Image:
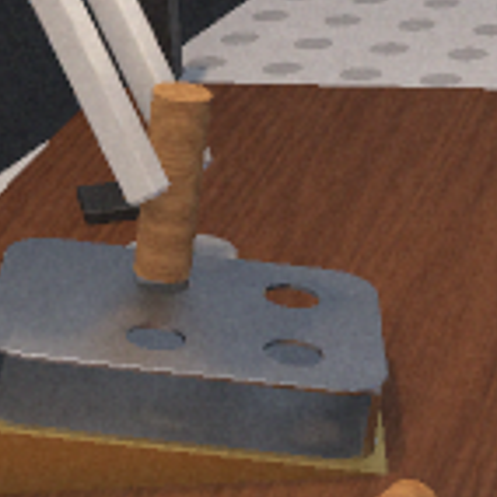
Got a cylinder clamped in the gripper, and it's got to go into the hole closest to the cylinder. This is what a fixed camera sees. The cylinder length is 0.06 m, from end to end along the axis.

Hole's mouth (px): (161, 281)
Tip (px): (162, 270)
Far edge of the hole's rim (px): (163, 269)
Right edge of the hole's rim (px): (190, 284)
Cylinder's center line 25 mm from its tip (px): (170, 197)
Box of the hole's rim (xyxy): [133, 269, 190, 293]
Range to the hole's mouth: 66.6 cm
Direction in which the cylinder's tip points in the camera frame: [-0.12, 0.90, 0.41]
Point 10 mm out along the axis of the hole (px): (165, 252)
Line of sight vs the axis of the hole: 66°
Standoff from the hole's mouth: 4 mm
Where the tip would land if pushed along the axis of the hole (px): (160, 283)
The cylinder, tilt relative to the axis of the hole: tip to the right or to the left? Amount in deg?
0°
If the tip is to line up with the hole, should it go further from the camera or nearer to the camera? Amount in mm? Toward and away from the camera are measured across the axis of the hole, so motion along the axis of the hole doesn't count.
Hard to tell from this view: probably between 2 mm nearer and 10 mm further. A closer look or another angle would help.
